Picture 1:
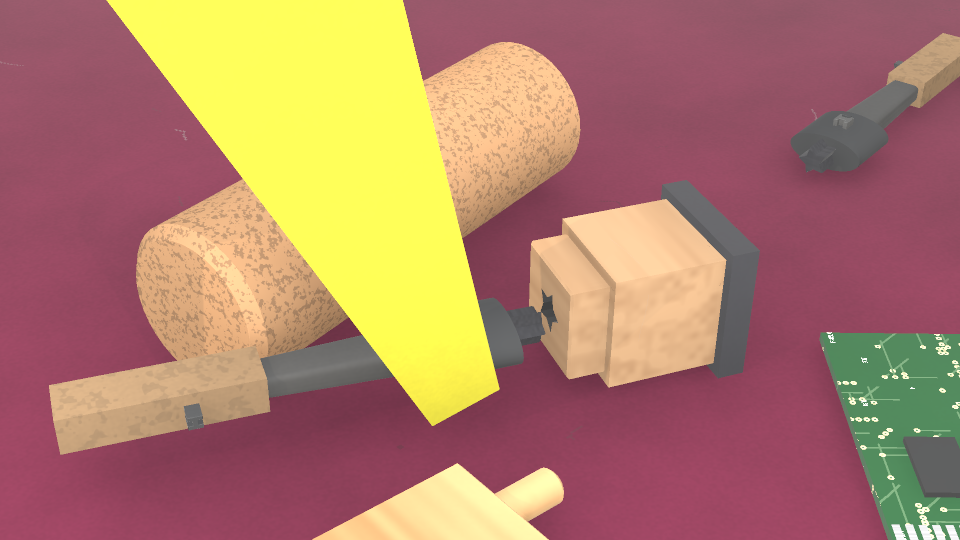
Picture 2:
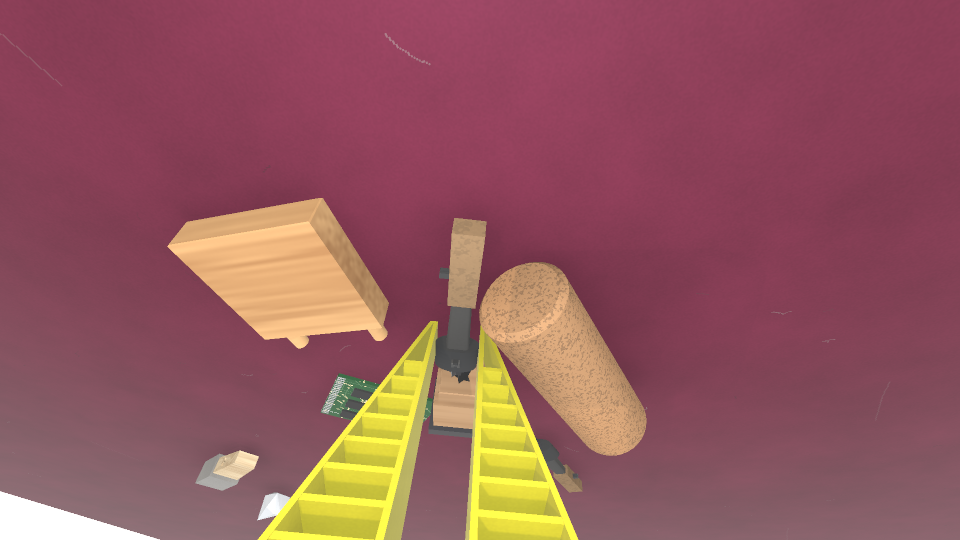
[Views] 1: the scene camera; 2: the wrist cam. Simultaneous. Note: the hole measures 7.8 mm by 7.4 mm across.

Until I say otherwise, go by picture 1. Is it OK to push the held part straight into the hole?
Not yet. Shift the held part 2 mm toward the top of the picture and 3 mm to the far side. Then slide it straight in.
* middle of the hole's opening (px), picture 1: (548, 309)
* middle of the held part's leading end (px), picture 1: (538, 323)
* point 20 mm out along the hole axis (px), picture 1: (437, 333)
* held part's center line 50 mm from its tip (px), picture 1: (242, 382)
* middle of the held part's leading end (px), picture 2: (454, 371)
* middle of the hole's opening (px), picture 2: (462, 375)
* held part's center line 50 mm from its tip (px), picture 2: (462, 293)
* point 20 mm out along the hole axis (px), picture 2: (464, 349)
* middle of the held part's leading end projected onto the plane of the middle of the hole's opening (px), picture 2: (454, 374)
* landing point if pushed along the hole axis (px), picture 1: (556, 319)
